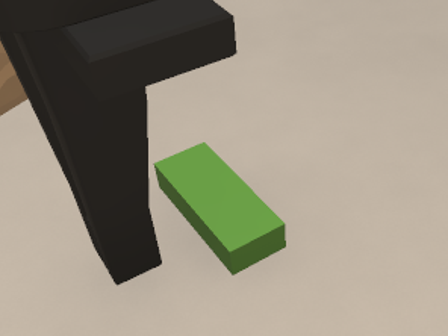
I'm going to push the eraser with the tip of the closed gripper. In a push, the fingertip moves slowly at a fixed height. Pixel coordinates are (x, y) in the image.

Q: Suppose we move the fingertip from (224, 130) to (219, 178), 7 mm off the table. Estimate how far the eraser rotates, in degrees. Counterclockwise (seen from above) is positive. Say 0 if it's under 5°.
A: 14
